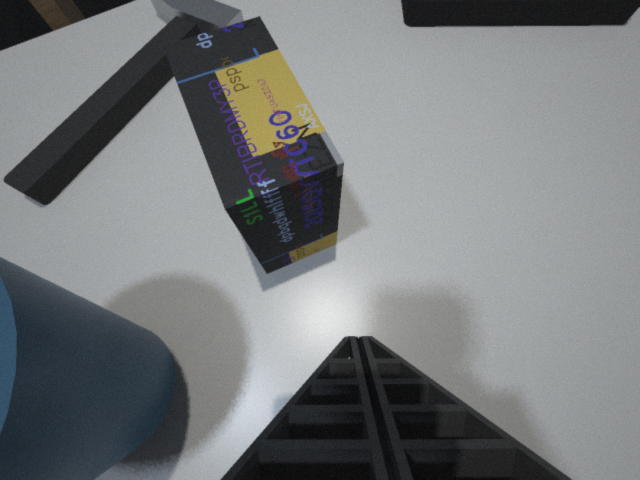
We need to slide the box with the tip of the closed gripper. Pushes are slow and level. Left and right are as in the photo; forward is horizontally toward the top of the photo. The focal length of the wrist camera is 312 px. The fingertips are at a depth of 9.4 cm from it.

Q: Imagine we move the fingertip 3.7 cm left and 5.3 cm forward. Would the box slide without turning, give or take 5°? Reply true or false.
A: false

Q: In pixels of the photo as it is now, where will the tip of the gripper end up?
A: (251, 194)

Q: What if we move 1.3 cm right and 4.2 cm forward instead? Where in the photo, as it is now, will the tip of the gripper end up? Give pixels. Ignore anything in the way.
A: (390, 218)

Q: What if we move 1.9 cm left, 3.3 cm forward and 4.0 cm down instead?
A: (304, 273)

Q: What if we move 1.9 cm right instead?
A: (419, 345)

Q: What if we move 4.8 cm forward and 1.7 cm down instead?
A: (348, 223)

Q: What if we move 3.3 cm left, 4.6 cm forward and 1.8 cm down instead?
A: (268, 230)

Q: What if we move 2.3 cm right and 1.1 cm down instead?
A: (424, 347)

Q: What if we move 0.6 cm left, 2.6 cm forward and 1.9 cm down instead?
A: (334, 279)

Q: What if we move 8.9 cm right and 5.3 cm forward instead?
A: (597, 190)
